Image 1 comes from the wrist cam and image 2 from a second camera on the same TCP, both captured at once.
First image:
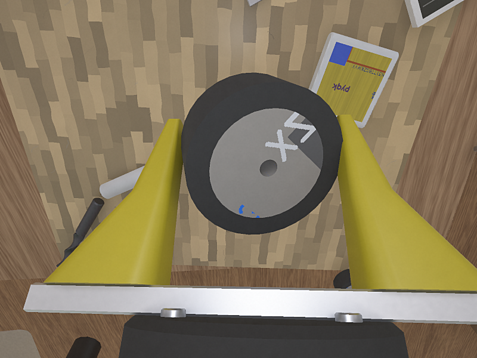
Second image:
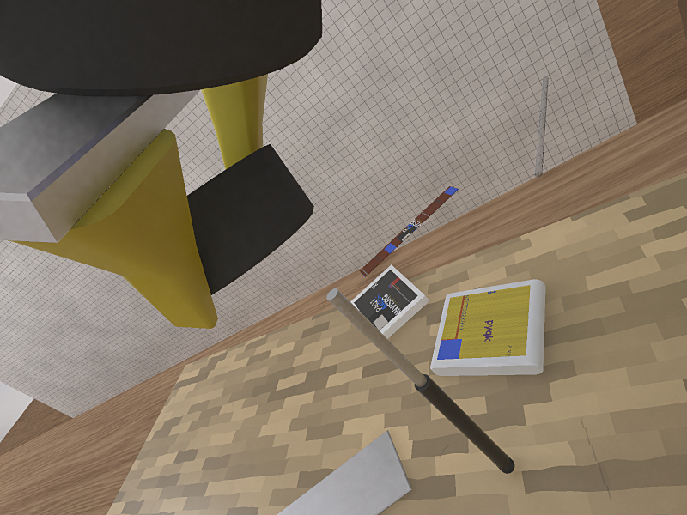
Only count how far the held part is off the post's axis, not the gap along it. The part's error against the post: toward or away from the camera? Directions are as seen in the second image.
Toward
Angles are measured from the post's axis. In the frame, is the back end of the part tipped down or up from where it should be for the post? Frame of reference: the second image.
up
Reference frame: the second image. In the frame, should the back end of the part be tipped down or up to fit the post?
down
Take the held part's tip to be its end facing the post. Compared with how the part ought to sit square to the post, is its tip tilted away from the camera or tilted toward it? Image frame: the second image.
Toward it
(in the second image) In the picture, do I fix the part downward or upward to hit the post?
Fix it upward in the picture.
